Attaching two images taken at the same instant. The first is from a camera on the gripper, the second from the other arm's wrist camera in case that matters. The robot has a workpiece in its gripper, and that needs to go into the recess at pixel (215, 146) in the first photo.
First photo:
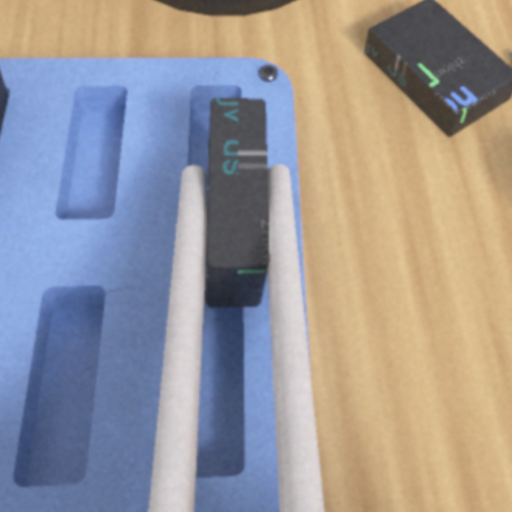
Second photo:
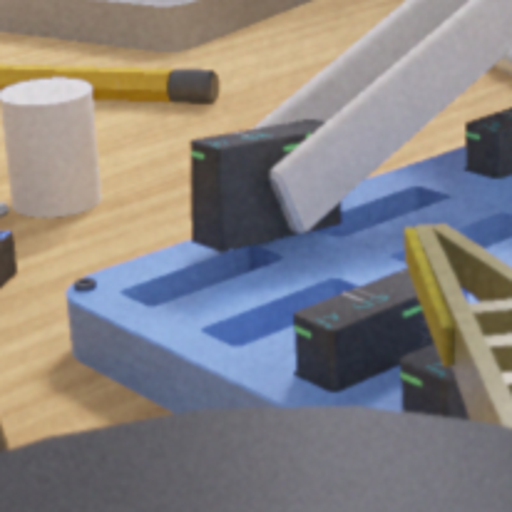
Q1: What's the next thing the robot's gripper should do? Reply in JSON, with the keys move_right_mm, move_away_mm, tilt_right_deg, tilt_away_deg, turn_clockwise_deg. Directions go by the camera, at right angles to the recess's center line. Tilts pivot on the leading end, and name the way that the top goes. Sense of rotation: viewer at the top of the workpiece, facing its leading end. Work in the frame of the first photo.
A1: {"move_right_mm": -3.3, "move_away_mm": 19.7, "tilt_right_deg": -2, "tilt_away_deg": 6, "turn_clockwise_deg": 0}
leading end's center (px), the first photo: (233, 224)
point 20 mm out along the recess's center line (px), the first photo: (213, 87)
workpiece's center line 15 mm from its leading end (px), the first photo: (237, 190)
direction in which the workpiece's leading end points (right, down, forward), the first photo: [-0.12, 0.58, 0.81]
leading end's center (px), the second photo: (267, 233)
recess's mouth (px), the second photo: (203, 274)
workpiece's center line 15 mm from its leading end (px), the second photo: (267, 160)
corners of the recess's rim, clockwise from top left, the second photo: (115, 291), (251, 243), (287, 257), (151, 308)
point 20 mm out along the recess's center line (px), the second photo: (196, 176)
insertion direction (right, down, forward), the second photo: [0.05, 0.94, 0.34]
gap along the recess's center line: 1.9 mm
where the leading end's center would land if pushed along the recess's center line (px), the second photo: (268, 241)
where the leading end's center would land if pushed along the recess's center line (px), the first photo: (233, 229)
